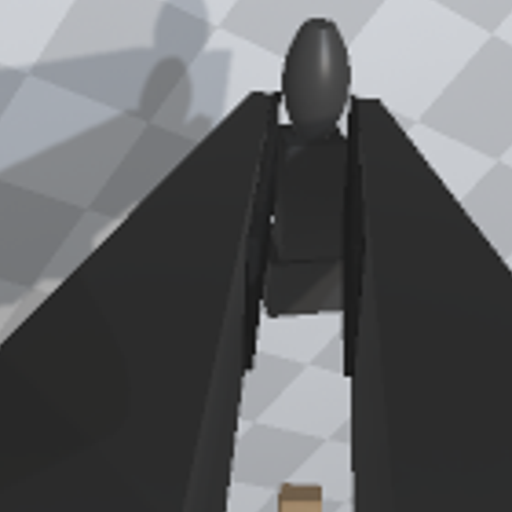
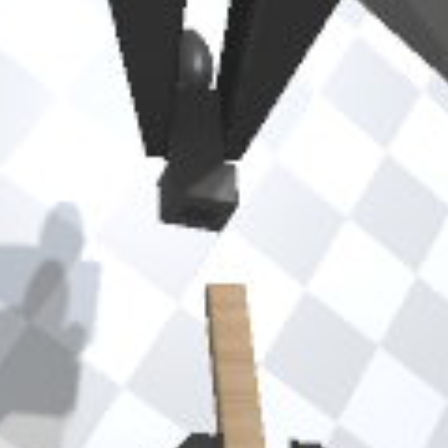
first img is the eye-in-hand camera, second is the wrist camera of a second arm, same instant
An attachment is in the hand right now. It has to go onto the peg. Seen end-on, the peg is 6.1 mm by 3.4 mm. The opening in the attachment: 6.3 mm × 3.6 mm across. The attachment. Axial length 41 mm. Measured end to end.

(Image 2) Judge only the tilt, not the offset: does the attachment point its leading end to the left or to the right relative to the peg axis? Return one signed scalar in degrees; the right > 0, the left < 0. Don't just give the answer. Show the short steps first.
Leading end at (198, 213)
30 mm back along its center line: (191, 81)
If it were straight, that would be at (187, 95)
The difference has a component of 5.2 px to the right
At about 5.27 px/mm, that's 5.2 / 5.27 = 1.0 mm
Its tail end leans asin(1.0 / 30) = 2° that way, so its leading end points to the left
Answer: -2
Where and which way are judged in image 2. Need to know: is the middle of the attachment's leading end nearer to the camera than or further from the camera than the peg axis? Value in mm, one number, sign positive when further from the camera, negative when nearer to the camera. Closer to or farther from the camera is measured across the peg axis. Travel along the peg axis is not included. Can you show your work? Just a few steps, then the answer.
Image 2: leading end at (198, 213), peg at (224, 290)
Image 1: leading end at (302, 295), peg at (300, 492)
Let g be the gap along the axis, d the offset away from image 2's camera, and s the offset to the right in image 2
s ≈ -2.9 mm
In image 2 it looks 13.6 mm out along the axis: 0.8 g - 0.6 d - 0.01 s = 13.6
In image 1 it looks 25.5 mm out along the axis: 0.77 g + 0.63 d - 0.11 s = 25.5
Solving: g = 24.5 mm, d = 10.0 mm
Answer: 10.0
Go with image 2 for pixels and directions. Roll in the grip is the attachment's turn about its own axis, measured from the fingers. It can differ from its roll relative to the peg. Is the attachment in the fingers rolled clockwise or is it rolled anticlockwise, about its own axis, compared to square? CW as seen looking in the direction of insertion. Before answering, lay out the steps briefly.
Across its leading end, its midline runs from (166, 207) to (230, 219)
Square in the fingers, that would run from (164, 212) to (232, 215)
So it's rolled about 14° anticlockwise
Answer: anticlockwise
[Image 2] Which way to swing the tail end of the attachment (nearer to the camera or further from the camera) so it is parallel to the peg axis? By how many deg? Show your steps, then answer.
Leading end at (198, 213)
30 mm back along its center line: (191, 81)
If it were straight, that would be at (187, 95)
The difference has a component of 14.7 px nearer to the camera
At about 4.23 px/mm, that's 14.7 / 4.23 = 3.5 mm
Its tail end leans asin(3.5 / 30) = 7° that way, so its leading end points further from the camera
Answer: 7° further
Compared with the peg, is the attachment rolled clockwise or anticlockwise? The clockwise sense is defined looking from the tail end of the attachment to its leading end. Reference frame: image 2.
anticlockwise
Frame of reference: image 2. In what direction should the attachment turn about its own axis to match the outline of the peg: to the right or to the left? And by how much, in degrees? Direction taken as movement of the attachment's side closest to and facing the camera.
12° left
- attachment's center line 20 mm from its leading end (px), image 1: (310, 172)
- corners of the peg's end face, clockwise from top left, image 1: (279, 483), (322, 484), (322, 501), (278, 500)
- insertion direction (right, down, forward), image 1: [-0.05, 0.97, 0.24]
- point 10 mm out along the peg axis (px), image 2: (219, 239)
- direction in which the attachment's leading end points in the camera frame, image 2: [0.08, 0.91, -0.40]
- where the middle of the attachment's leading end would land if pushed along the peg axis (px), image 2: (210, 329)
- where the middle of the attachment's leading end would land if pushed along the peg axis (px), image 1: (295, 443)
